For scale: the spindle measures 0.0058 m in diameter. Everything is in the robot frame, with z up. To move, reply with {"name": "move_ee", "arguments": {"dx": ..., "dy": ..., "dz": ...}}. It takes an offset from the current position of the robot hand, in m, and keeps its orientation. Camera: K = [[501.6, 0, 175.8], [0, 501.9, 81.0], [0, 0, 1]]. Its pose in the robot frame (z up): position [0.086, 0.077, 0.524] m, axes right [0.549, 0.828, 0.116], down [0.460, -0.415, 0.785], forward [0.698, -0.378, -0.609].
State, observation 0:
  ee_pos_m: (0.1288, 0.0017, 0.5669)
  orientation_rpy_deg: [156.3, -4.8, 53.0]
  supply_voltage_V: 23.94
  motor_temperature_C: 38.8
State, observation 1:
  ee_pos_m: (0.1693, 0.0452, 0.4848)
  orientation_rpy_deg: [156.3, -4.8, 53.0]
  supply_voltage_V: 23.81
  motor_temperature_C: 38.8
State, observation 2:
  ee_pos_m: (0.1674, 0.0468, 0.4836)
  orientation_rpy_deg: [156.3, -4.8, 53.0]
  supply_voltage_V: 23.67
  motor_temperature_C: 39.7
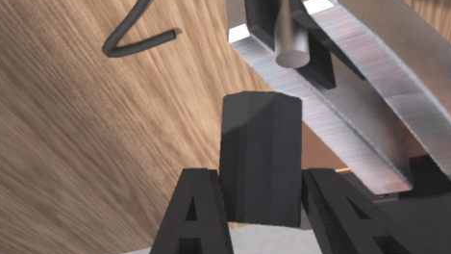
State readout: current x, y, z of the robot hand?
(0.1674, 0.0468, 0.4836)
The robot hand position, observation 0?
(0.1288, 0.0017, 0.5669)
